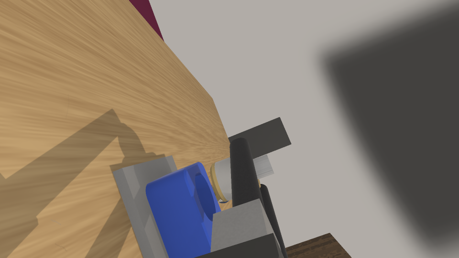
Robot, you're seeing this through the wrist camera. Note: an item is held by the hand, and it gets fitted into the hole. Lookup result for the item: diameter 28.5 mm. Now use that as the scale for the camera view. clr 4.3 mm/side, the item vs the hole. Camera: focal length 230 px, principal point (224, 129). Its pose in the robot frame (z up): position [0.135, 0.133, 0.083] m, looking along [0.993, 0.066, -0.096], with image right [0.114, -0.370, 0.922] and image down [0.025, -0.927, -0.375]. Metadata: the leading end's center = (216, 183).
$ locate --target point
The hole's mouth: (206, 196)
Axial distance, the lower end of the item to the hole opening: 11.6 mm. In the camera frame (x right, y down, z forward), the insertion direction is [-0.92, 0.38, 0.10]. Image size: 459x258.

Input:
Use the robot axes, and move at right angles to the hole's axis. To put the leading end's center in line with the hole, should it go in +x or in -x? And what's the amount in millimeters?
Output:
Unclear from this view: somewhere between 5 mm -x and 5 mm +x. A closer look or another angle would help.

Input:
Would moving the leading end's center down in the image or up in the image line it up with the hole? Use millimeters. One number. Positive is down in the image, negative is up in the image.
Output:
+6

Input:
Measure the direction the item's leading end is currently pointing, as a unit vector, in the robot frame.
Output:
[0.04, 0.02, -1.00]

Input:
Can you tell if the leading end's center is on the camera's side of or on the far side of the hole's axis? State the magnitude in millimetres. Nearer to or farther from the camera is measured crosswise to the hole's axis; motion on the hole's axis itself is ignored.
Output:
Hard to tell from this view: somewhere between 7 mm to the camera's side and 5 mm to the far side. I'd look again from closer, or from another side.

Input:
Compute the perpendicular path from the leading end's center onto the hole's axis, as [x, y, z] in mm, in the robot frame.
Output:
[2.2, -6.3, 0.0]

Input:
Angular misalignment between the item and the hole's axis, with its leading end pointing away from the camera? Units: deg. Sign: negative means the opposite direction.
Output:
+2

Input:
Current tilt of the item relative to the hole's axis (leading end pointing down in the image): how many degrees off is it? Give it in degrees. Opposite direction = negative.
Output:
-1
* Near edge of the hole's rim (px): (199, 199)
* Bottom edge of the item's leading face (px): (222, 199)
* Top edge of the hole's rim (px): (197, 172)
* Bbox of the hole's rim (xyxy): [195, 172, 216, 221]
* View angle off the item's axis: 76°
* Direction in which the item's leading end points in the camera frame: [-0.92, 0.36, 0.13]
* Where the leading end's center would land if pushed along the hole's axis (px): (202, 188)
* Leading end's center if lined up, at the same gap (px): (220, 190)
